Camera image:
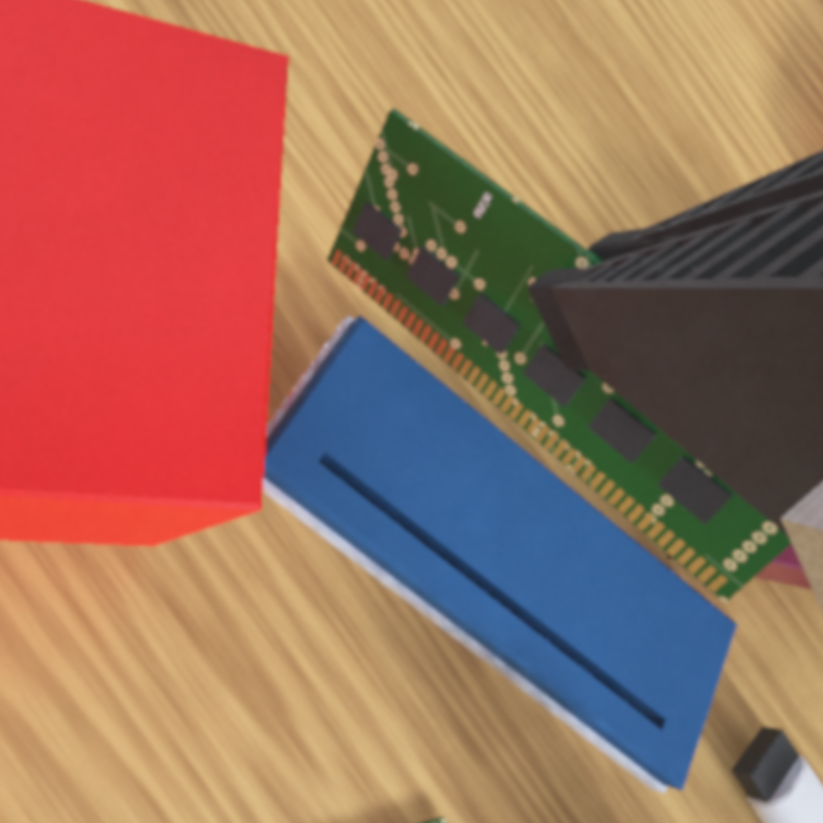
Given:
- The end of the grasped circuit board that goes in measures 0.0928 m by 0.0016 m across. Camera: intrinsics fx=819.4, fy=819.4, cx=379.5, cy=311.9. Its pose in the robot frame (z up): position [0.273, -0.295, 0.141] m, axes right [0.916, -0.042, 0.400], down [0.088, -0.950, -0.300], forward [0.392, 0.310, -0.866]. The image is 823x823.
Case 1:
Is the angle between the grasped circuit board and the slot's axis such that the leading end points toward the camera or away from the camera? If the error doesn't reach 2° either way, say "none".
Toward
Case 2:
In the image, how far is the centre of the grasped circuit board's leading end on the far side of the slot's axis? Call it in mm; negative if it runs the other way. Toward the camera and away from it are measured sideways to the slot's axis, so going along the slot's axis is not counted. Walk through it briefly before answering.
Leading end at (505, 412), slot at (499, 596)
Gap along the axis ≈ 28.1 mm
Pushed straight in, it lands at (434, 438)
Its miss has a component of 34.4 px toward the camera
Scale that way ≈ 4.19 px/mm
Offset = 34.4 / 4.19 = 8.2 mm
=> -8.2
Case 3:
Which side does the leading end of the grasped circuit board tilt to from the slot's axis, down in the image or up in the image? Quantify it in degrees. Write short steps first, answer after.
Leading end at (505, 412)
10 mm back along its center line: (531, 373)
If it were straight, that would be at (537, 400)
The difference has a component of 29.1 px up in the image
At about 5.82 px/mm, that's 29.1 / 5.82 = 5.0 mm
Its tail end leans asin(5.0 / 10) = 30° that way, so its leading end points down in the image
=> Down, 30°
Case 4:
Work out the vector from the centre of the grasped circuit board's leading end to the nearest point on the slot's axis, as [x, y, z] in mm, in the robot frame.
[12.6, -32.0, 0.0]
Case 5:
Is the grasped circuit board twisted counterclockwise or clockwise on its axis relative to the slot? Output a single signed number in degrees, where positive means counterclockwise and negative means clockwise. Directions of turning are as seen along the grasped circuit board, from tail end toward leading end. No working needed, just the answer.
-20
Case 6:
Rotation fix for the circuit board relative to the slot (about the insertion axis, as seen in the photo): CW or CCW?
CCW
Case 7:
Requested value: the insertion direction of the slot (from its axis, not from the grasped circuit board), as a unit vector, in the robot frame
[0.00, 0.00, -1.00]
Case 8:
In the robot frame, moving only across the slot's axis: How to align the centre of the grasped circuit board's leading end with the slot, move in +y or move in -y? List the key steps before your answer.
Move down in the image ≈ 33.4 mm, along [0.14, -0.99, 0.00]
Move away from the camera ≈ 8.2 mm, along [0.99, 0.14, 0.00]
y: 33.4 × -0.99 + 8.2 × 0.14 = -31.9 mm
=> -y
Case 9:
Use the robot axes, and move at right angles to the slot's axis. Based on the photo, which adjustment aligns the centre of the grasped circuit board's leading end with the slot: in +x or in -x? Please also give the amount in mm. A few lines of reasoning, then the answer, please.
Move down in the image ≈ 33.4 mm, along [0.14, -0.99, 0.00]
Move away from the camera ≈ 8.2 mm, along [0.99, 0.14, 0.00]
x: 33.4 × 0.14 + 8.2 × 0.99 = 12.8 mm
=> +x, 12.8 mm
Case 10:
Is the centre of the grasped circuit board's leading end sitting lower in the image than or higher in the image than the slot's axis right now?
Higher
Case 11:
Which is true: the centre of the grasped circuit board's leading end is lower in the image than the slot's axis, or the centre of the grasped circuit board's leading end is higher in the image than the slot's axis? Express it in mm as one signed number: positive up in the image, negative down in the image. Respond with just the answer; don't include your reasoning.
33.4
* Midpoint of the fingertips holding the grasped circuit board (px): (588, 300)
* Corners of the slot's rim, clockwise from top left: (331, 456), (661, 715), (657, 726), (324, 466)
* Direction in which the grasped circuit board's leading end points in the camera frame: [-0.36, 0.74, 0.57]
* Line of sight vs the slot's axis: 31°
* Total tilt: 31°
